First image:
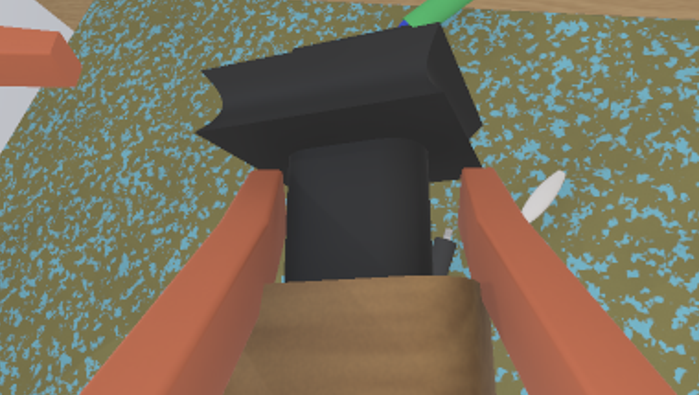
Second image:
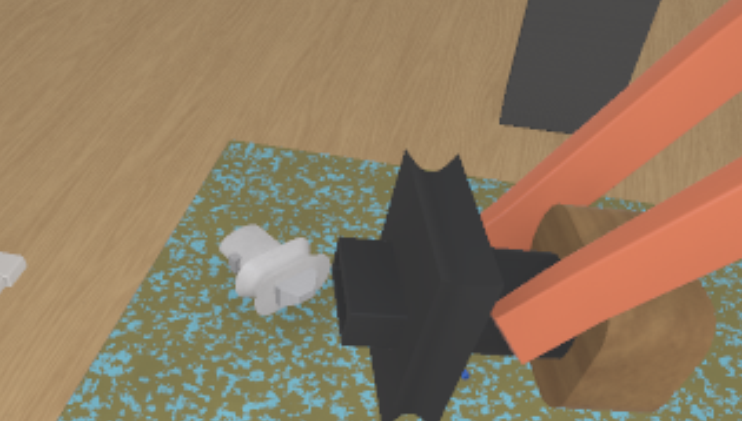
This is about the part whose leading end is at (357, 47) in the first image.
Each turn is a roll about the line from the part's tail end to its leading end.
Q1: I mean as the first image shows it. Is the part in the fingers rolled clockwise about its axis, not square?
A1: no
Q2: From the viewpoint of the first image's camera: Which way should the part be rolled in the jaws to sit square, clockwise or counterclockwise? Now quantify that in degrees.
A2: clockwise, 19 degrees
